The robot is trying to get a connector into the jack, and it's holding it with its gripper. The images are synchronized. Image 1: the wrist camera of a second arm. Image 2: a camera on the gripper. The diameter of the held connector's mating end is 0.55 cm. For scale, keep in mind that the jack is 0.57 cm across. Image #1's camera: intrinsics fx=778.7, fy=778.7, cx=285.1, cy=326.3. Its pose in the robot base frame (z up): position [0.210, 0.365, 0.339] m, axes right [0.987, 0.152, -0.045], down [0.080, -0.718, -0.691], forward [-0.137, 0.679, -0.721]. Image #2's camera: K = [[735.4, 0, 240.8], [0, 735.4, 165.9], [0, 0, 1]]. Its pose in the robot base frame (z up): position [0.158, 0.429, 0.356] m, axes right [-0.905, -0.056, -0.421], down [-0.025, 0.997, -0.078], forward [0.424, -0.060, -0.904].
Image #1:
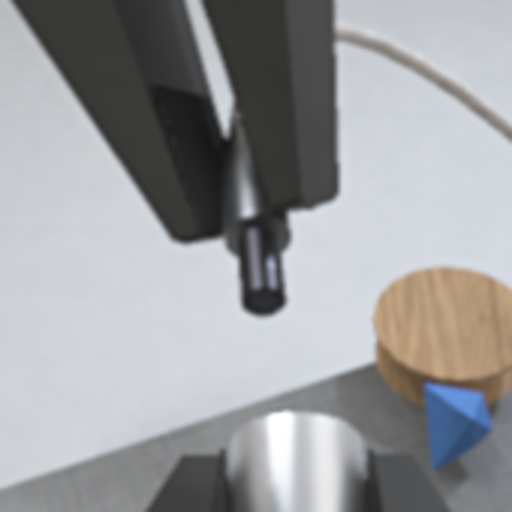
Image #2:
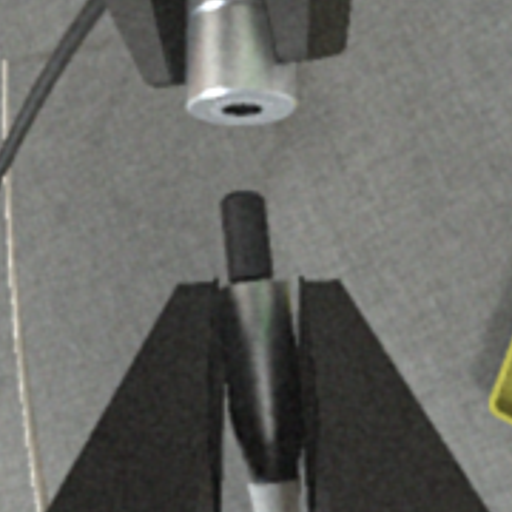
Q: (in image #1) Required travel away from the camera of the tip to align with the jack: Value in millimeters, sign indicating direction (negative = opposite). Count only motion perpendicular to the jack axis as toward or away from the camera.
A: 8
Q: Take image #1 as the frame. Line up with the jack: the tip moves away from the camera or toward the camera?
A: away
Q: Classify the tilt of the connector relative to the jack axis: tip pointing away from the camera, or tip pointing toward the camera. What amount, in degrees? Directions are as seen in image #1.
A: 2° toward
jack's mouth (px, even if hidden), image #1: [296, 443]
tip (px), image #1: [264, 307]
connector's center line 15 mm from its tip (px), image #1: [256, 216]
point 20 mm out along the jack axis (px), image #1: [295, 303]
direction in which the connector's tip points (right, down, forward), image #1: [0.09, 0.79, -0.61]
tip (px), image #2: [241, 193]
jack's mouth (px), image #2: [242, 109]
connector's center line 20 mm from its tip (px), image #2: [261, 364]
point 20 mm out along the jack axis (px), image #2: [244, 256]
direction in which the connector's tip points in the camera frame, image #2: [-0.11, -0.96, 0.25]
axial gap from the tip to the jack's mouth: 14 mm
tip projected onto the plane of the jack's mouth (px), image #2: [239, 87]
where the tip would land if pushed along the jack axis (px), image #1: [262, 409]
